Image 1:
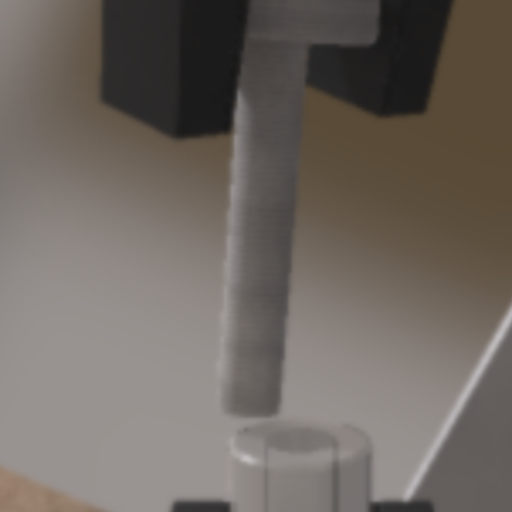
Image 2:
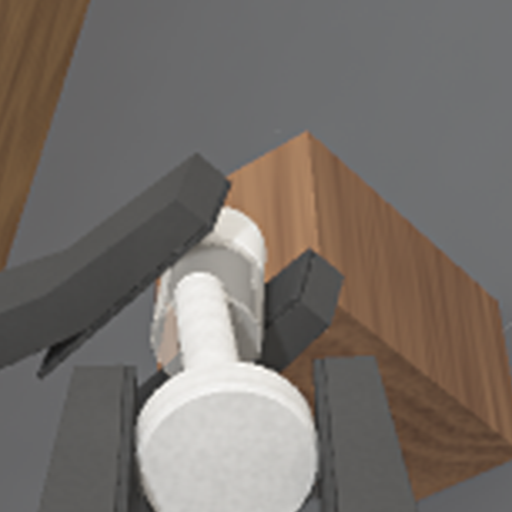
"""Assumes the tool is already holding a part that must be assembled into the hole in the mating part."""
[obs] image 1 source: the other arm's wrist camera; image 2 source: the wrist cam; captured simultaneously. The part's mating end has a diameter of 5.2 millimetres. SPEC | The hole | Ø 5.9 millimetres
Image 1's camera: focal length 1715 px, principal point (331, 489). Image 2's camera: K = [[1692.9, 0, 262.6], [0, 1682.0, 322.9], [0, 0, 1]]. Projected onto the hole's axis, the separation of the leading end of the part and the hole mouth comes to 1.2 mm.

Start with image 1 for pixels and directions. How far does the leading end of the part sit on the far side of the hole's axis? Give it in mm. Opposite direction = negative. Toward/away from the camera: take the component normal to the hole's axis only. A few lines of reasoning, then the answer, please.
Image 1: leading end at (248, 410), hole at (300, 440)
Image 2: leading end at (199, 296), hole at (206, 342)
Let g be the gap along the axis, d the offset away from image 1's camera, and s the offset to the right in image 1
s ≈ -4.2 mm
In image 1 it looks 2.5 mm out along the axis: 0.94 g + 0.34 d + 0.01 s = 2.5
In image 2 it looks -4.6 mm out along the axis: 0.46 g - 0.74 d + 0.49 s = -4.6
Solving: g = 1.2 mm, d = 4.2 mm
So: 4.2

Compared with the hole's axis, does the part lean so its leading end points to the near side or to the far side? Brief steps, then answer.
If it were straight, the part would be seen about 71° from end-on
It's seen about 76° from end-on
Its back end leans 76 - 71 = 5° to the far side, so its leading end points to the near side
So: near side

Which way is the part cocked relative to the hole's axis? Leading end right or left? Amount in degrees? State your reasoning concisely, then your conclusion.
Leading end at (248, 410)
30 mm back along its center line: (275, 35)
If it were straight, that would be at (241, 37)
The difference has a component of 33.9 px right
At about 13.1 px/mm, that's 33.9 / 13.1 = 2.6 mm
Its back end leans asin(2.6 / 30) = 5° that way, so its leading end points left
So: 5 degrees left
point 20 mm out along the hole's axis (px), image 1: (298, 194)
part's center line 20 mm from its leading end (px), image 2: (215, 386)
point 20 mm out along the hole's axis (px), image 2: (195, 438)
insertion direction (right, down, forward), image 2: [0.02, -0.44, 0.90]
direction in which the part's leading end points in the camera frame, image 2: [-0.11, -0.43, 0.90]
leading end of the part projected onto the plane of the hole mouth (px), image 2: (200, 291)
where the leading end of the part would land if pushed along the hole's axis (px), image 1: (248, 423)

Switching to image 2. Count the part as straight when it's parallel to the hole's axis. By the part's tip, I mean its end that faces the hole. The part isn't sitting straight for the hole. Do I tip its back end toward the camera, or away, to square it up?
Away

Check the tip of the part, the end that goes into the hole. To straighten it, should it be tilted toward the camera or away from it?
Toward the camera
